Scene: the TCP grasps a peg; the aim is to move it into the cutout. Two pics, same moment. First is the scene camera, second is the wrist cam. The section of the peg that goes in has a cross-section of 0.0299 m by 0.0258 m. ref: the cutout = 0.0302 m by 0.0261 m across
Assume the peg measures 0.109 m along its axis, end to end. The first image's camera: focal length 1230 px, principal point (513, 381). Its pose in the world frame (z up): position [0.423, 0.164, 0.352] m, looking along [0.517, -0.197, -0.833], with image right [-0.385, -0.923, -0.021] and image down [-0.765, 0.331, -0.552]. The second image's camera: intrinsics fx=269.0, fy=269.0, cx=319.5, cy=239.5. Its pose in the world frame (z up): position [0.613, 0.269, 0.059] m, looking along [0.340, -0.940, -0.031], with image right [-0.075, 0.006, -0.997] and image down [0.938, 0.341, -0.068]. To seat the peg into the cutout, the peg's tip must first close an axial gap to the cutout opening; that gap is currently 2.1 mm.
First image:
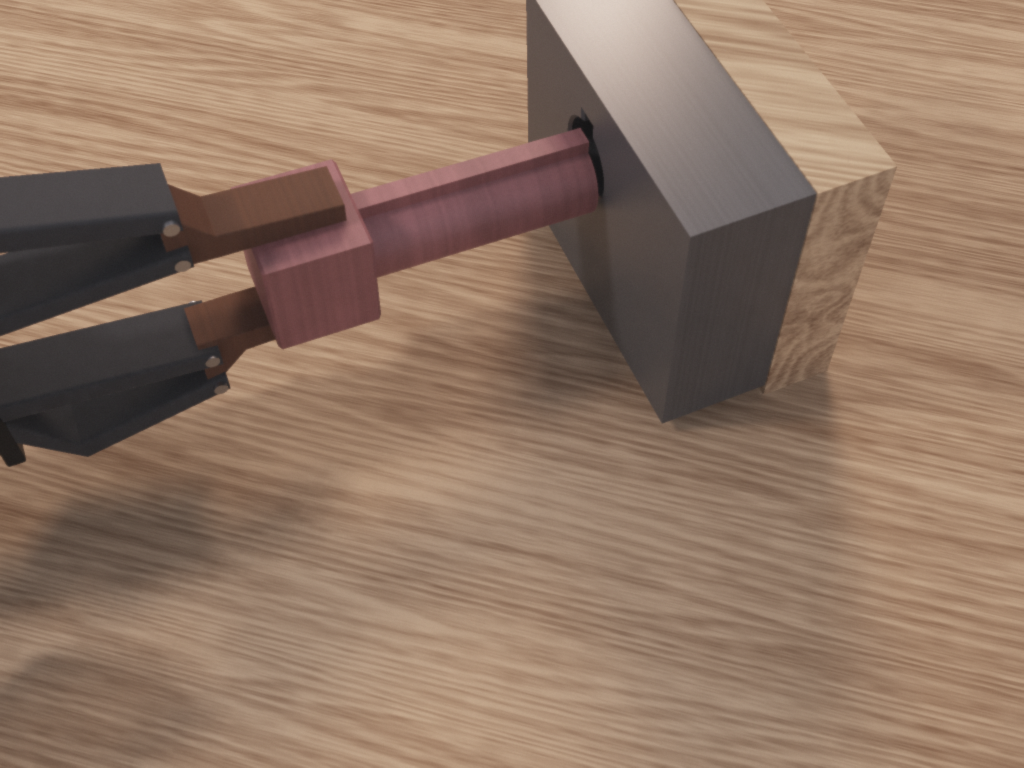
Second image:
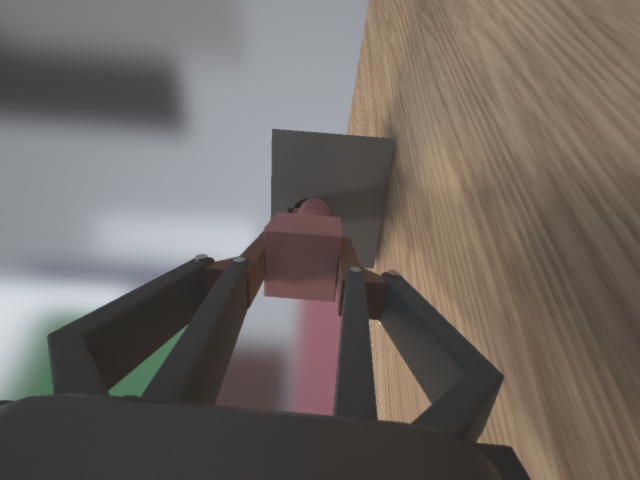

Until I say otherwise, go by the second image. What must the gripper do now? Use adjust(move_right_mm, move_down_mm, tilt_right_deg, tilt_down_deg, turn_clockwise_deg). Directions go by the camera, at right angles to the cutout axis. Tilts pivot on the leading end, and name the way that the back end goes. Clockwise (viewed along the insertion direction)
adjust(-5.0, 1.2, 3, 0, 0)
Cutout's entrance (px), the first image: (585, 157)
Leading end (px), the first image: (581, 173)
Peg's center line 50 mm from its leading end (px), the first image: (436, 216)
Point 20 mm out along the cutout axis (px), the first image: (528, 176)
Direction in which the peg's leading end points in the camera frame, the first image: [0.92, -0.31, 0.24]
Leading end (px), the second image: (314, 213)
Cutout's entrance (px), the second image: (308, 213)
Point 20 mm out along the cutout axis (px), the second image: (307, 220)
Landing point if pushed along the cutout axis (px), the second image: (314, 212)
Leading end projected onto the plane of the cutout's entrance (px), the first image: (587, 171)

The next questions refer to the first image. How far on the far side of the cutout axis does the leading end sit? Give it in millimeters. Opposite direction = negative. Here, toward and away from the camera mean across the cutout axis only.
2.7
